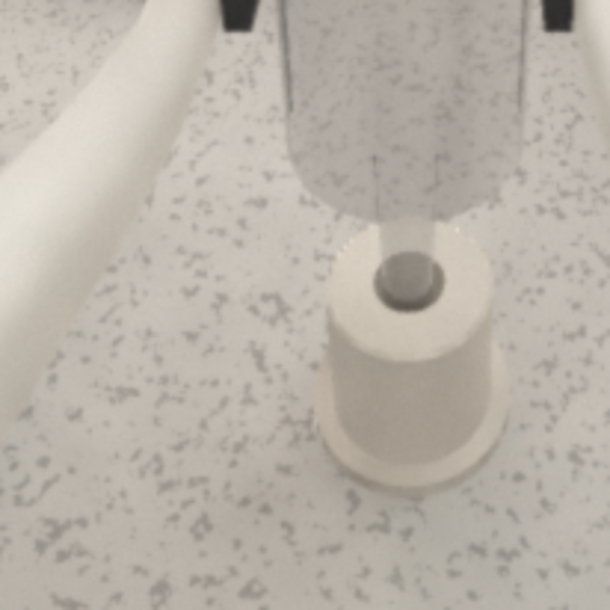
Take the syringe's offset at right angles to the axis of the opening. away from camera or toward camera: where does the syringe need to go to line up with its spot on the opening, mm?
away from camera, 7.3 mm

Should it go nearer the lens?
No

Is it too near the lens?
Yes
